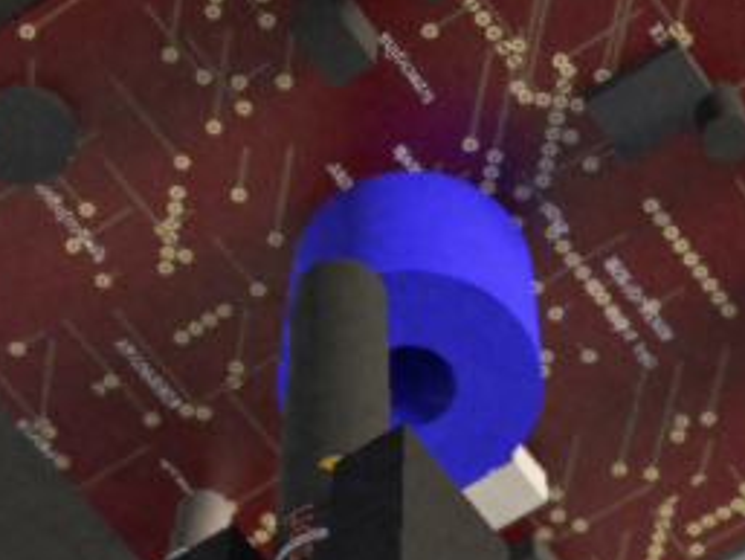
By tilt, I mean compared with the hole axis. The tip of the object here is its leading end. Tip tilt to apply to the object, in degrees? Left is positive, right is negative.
-2.0°
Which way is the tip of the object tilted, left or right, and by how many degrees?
Left, 2.0 degrees
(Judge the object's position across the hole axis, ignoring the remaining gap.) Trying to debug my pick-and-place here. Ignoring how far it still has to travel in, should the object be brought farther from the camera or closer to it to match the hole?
Farther
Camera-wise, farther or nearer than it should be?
Nearer
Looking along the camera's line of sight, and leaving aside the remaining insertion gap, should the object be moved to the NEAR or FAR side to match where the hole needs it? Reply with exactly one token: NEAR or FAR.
FAR
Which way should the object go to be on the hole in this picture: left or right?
right
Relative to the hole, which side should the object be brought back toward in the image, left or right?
Right
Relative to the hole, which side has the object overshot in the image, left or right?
Left
